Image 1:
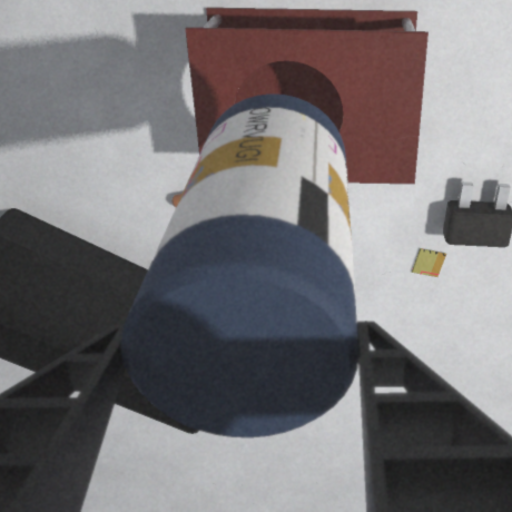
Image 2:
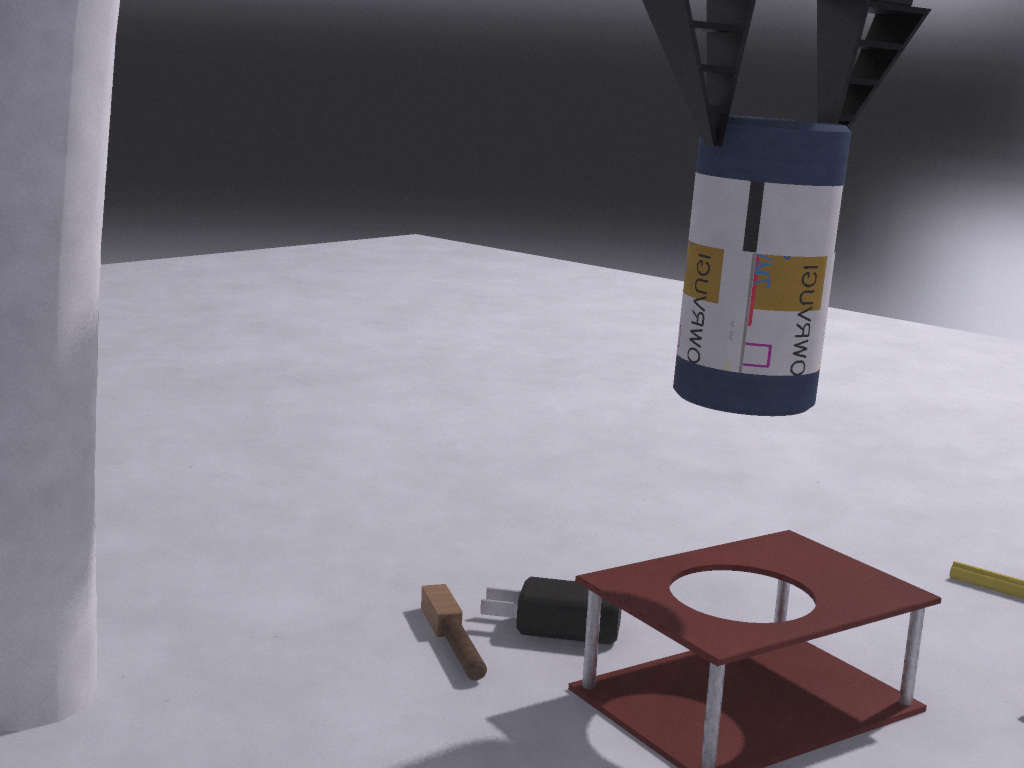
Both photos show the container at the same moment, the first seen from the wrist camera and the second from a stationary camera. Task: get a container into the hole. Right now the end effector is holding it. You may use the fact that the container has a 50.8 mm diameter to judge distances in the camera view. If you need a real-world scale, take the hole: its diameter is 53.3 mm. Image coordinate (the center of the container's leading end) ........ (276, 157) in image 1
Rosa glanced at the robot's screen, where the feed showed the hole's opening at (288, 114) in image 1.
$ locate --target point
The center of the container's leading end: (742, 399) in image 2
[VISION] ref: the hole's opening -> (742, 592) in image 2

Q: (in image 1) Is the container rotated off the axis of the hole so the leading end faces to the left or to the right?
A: Left
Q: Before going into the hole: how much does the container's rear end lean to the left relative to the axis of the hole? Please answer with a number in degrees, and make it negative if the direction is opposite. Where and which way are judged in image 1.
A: -2
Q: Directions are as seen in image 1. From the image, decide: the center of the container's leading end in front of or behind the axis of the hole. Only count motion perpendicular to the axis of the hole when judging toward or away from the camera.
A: In front
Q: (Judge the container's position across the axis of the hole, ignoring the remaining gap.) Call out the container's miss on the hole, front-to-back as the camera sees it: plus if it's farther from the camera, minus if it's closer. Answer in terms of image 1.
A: -11.3 mm
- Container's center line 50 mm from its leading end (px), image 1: (263, 234)
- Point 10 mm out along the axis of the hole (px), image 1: (286, 122)
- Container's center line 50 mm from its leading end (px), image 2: (759, 261)
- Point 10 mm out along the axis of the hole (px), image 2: (744, 566)
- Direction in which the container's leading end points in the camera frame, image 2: [-0.07, 0.97, 0.23]
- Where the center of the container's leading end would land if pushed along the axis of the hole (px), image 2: (725, 580)
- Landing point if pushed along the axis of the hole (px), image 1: (292, 92)
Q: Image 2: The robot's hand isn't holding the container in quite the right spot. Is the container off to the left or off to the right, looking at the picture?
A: It's off to the left.
